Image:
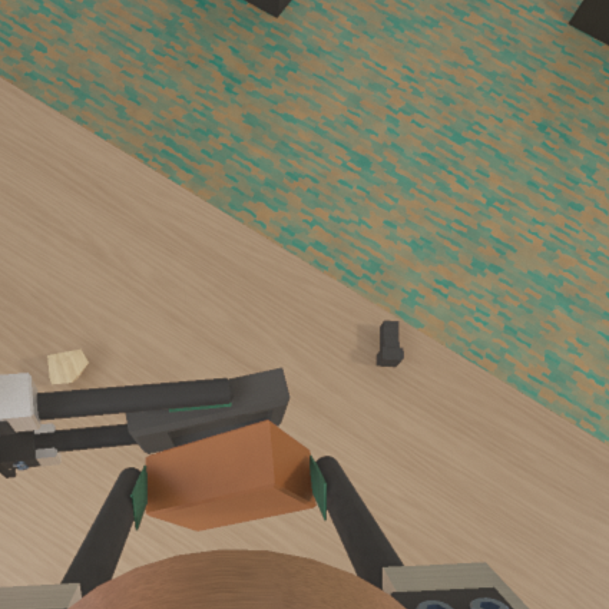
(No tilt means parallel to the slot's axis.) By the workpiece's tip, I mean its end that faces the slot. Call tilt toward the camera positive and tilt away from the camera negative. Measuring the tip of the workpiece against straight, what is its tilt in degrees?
-10°
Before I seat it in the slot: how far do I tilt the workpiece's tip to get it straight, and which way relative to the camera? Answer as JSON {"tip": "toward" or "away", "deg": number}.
{"tip": "toward", "deg": 10}
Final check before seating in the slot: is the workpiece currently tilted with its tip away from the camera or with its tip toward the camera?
It is tilted with its tip 10° away from the camera.
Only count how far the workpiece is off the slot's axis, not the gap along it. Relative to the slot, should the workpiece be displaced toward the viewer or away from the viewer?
Away from the viewer
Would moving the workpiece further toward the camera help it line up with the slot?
No
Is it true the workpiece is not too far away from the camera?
Yes
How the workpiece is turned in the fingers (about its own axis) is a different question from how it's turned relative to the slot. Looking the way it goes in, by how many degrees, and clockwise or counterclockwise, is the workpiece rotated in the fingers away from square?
It's rotated 30° counterclockwise away from square.
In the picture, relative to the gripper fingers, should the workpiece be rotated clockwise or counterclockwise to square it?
It should be rotated clockwise.
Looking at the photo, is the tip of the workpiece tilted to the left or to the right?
To the right.
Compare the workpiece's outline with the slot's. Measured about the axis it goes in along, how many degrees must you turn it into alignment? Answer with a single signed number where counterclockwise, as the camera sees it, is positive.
-30 degrees
